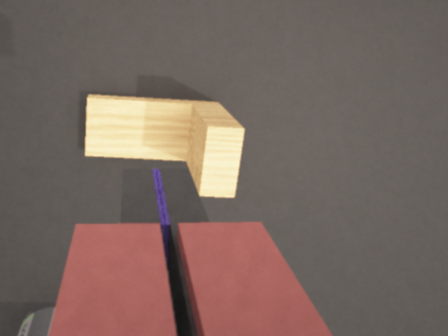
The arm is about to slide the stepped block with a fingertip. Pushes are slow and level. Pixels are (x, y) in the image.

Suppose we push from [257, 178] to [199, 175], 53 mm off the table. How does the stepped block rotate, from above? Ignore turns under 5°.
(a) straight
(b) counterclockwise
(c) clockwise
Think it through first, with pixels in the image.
In the image, it goes mostly left.
The center of mass is at [181, 137]. Projected to the push's height, it's at [189, 155].
The push's line passes below the center of mass.
Pushing left, below the center of mass, turns it clockwise.
Answer: c
